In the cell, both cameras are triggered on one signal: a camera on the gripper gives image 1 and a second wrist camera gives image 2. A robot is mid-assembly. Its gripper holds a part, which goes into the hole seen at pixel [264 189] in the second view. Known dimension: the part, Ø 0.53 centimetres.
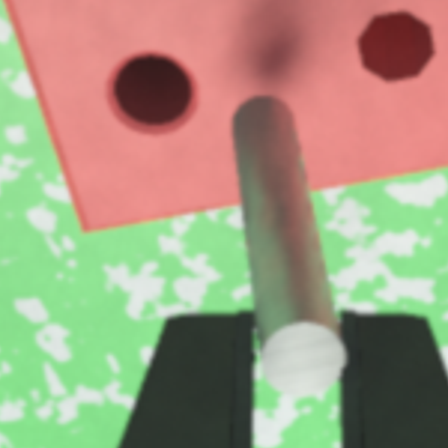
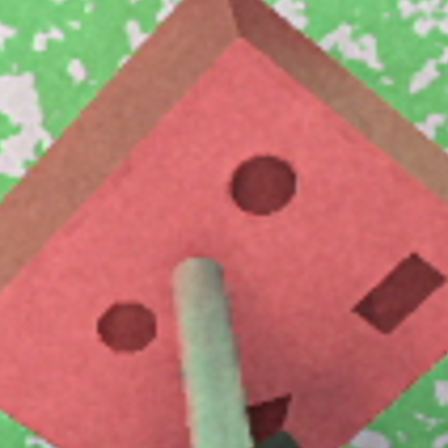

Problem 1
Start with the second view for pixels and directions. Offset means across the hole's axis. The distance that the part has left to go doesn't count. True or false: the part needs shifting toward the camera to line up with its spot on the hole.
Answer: True
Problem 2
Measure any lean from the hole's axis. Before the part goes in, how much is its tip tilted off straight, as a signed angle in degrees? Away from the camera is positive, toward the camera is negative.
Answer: -7.7°
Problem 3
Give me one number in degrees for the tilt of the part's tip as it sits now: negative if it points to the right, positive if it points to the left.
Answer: -2.3°
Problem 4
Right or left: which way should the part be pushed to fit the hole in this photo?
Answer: It should be pushed to the right.
